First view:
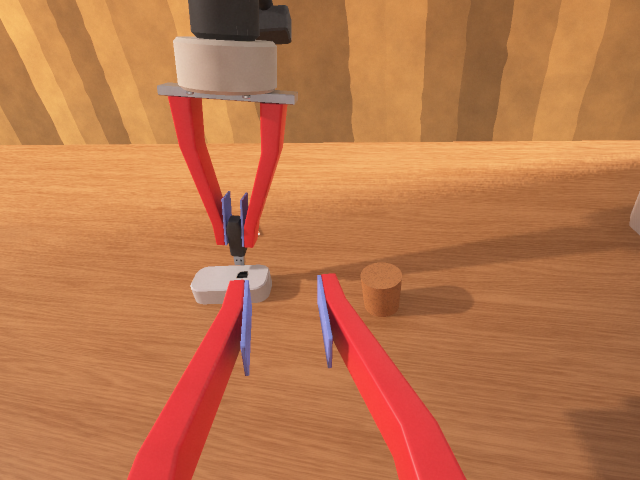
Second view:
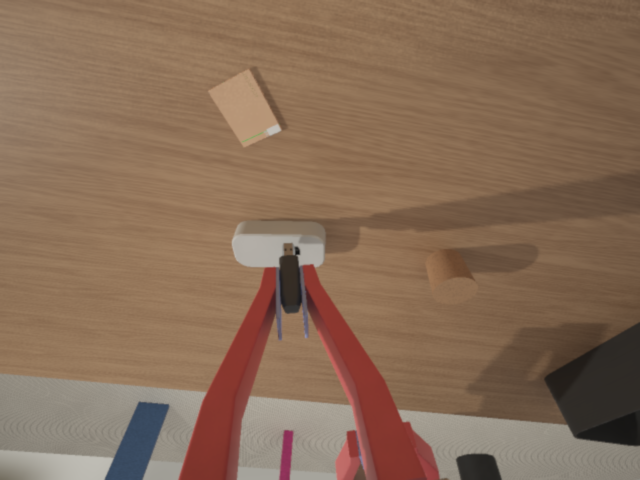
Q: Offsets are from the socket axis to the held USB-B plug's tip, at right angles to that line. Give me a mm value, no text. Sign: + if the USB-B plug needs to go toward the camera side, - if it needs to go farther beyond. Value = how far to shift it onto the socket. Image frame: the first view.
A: 9.3
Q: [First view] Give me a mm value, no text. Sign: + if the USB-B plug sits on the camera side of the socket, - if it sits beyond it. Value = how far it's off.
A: -9.3
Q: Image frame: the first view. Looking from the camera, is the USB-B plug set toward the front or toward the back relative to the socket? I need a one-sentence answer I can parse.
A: It is set toward the back.
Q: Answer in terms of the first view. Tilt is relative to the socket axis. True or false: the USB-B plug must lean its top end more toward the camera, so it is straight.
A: False
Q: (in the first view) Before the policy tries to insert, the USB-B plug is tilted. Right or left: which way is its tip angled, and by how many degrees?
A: Left, 5.0 degrees
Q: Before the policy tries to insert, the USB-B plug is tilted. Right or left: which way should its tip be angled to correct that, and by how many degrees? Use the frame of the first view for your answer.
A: Right, 5.0 degrees
